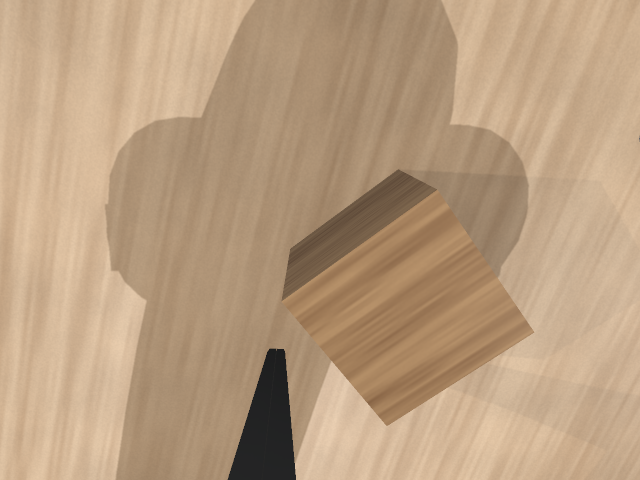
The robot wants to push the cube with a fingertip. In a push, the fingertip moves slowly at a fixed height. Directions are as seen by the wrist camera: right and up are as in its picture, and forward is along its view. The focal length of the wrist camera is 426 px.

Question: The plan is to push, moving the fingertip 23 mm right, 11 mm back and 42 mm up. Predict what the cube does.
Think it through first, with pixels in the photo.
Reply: The push goes from (276, 352) to (345, 226).
In the photo, it goes mostly up.
The center of mass is at (393, 284). Projected to the push's height, it's at (388, 274).
The push's line passes left of the center of mass.
Pushing up, left of the center of mass, turns it clockwise.
Answer: It slides, and turns clockwise by about 35° (seen from above).

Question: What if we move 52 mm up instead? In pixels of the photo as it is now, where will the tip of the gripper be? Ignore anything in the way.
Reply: (276, 198)

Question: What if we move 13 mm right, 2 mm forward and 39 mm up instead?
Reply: (315, 237)
